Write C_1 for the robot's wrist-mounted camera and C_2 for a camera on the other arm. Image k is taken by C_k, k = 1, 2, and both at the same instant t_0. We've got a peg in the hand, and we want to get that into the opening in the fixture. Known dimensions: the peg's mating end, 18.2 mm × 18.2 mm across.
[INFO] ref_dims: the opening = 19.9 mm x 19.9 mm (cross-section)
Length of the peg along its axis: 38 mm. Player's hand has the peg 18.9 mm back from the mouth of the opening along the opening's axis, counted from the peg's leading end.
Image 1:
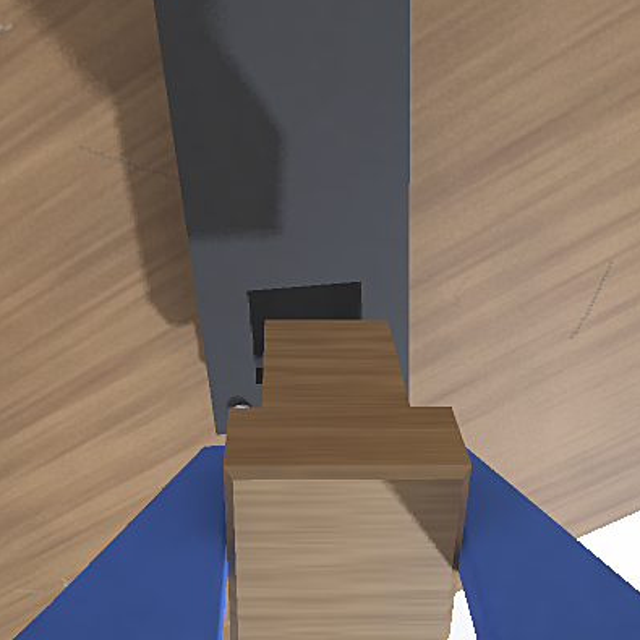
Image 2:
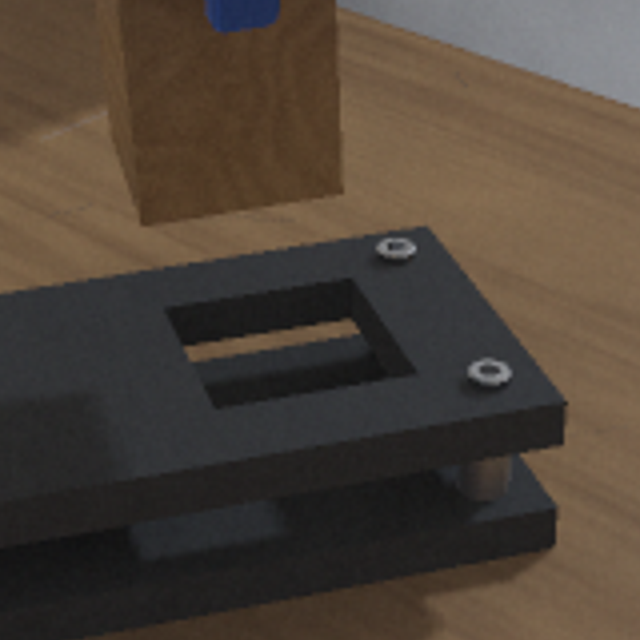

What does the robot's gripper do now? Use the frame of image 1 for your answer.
Swing the peg's tail end 3° away from the camera, pivoting on its tip. Turn it 4° counterclockwise, as seen from its tail end. Shift the peg 2.1 mm left and 5.3 mm away from the camera. Then push it straight in.

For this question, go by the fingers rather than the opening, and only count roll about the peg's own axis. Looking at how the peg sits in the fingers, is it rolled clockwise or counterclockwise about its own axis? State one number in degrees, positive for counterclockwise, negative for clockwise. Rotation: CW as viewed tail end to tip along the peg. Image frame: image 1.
0
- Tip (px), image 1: [324, 371]
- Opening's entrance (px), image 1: [307, 334]
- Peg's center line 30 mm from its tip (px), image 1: [339, 513]
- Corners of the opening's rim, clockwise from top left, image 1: [246, 290], [361, 281], [363, 375], [256, 383]
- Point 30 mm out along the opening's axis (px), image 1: [320, 449]
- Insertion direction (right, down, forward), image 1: [-0.04, -0.45, 0.89]
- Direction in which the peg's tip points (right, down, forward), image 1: [-0.01, -0.41, 0.91]
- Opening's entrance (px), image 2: [287, 340]
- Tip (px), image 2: [222, 164]
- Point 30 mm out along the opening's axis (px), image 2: [283, 49]
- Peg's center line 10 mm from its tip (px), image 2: [215, 64]
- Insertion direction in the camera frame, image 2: [0.04, 0.81, 0.58]
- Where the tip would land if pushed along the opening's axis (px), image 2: [228, 340]
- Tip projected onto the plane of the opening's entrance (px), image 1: [315, 307]
